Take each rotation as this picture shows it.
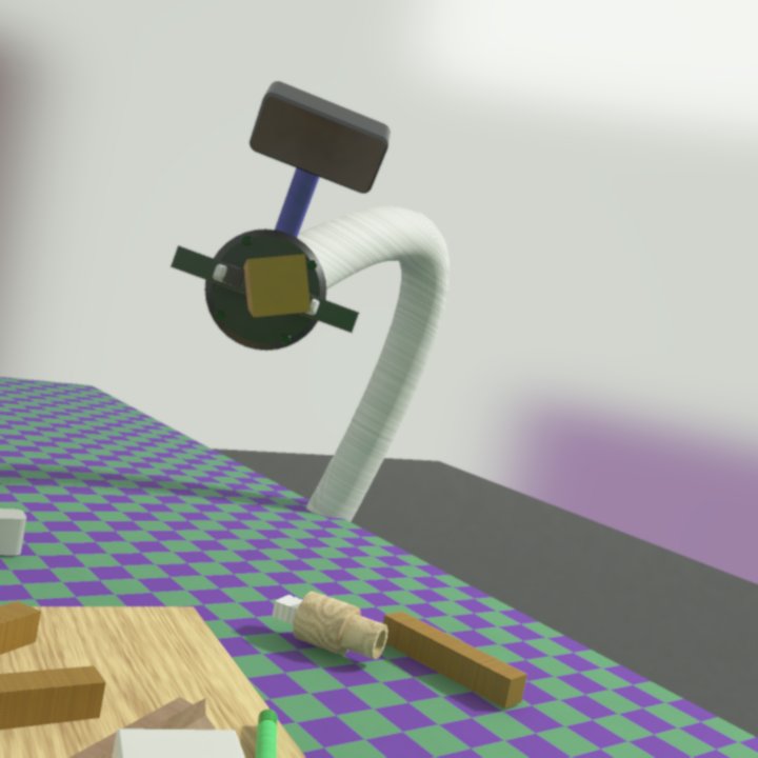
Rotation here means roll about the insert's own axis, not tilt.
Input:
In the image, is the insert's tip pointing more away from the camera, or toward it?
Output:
Toward

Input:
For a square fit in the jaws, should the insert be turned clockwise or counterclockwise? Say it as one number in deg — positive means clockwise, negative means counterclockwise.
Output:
25.7

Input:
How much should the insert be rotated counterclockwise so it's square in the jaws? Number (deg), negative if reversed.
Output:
-25.7
